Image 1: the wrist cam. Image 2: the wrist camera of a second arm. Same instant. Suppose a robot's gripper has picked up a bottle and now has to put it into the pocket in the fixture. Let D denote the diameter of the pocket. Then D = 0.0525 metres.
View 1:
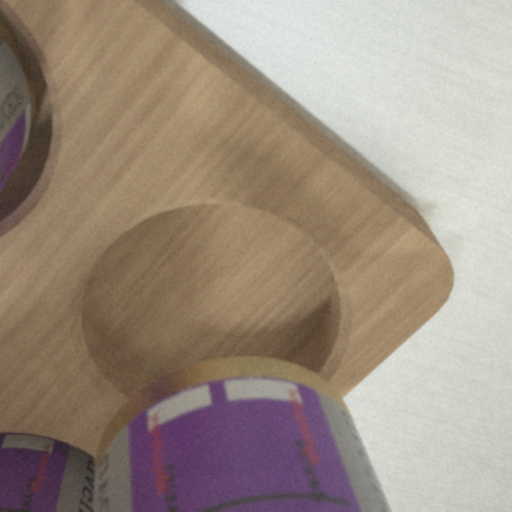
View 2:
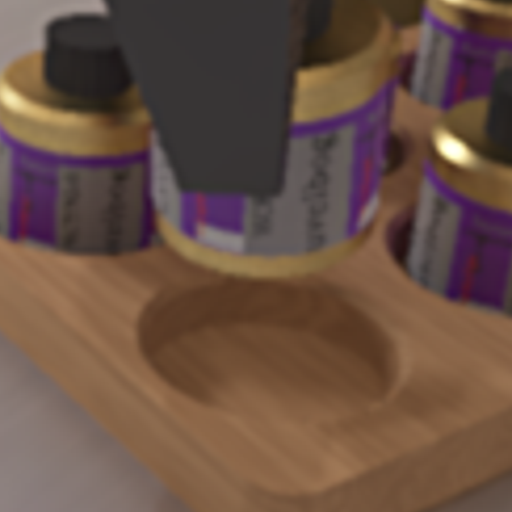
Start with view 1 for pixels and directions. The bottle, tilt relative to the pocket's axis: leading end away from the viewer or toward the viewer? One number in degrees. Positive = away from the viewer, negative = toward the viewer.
-3
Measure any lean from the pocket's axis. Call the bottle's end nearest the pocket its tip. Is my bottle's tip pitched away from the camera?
No.
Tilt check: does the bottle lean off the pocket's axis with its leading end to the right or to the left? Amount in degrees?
7° left
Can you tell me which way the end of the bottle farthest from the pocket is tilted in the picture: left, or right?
Right
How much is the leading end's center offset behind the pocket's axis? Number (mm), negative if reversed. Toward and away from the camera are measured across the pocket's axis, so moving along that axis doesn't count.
+5
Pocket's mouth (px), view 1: [212, 326]
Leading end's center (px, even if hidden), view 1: [225, 450]
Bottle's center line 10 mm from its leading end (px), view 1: [235, 500]
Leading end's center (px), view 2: [264, 218]
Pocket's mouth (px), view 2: [273, 339]
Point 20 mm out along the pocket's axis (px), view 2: [283, 255]
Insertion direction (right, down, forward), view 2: [-0.05, 0.88, 0.47]
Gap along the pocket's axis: 28 mm
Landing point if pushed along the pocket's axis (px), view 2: [249, 339]
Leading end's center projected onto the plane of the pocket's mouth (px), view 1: [221, 345]
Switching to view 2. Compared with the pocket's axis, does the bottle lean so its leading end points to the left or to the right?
Right
